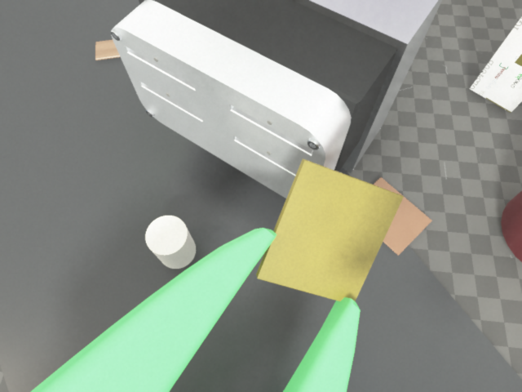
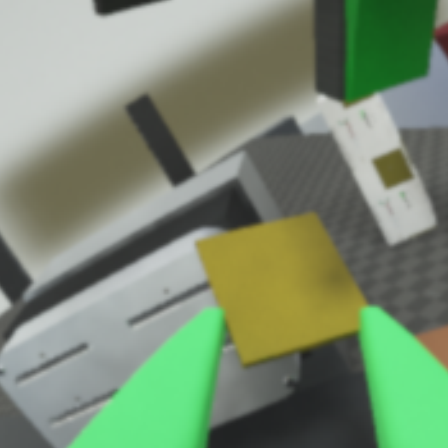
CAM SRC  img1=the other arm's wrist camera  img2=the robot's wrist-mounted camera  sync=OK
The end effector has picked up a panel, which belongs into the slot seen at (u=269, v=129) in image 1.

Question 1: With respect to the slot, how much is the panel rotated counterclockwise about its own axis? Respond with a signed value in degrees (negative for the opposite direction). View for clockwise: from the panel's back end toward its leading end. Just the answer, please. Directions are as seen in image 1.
-28
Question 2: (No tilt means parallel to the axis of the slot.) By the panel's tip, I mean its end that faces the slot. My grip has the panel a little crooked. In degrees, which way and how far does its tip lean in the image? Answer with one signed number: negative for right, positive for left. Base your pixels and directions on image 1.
14°
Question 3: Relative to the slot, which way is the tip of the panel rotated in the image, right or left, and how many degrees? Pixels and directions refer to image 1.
Left, 14 degrees
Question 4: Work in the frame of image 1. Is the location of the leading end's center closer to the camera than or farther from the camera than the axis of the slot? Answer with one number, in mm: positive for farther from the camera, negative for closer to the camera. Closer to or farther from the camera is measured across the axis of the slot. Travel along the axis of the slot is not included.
-20.2
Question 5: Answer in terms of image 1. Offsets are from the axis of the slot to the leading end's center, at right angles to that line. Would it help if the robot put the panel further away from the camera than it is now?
Yes
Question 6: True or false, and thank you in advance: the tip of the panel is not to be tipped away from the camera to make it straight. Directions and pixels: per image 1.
False
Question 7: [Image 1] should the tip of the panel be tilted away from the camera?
yes
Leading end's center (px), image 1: (354, 177)
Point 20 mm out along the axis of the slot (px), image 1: (239, 167)
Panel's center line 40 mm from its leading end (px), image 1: (307, 285)
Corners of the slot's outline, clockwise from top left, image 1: (230, 105), (311, 150), (310, 155), (230, 110)
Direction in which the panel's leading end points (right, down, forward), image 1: [0.35, -0.92, -0.19]
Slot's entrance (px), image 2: (174, 302)
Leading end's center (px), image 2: (255, 228)
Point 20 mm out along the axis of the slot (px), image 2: (162, 334)
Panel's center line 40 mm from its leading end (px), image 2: (309, 339)
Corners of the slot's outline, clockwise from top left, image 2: (126, 321), (220, 274), (225, 281), (131, 328)
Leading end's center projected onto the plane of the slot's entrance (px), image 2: (257, 219)
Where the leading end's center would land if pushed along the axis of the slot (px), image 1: (365, 161)
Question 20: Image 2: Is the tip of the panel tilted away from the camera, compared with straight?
No
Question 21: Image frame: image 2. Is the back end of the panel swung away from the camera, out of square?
Yes
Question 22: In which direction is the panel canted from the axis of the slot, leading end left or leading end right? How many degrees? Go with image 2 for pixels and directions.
Left, 29°
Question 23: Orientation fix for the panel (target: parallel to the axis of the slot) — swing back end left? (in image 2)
Yes
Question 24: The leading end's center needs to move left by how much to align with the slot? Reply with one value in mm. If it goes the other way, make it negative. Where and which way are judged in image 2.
18.0
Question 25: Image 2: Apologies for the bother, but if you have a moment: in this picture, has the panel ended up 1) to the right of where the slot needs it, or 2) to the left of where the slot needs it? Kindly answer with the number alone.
1
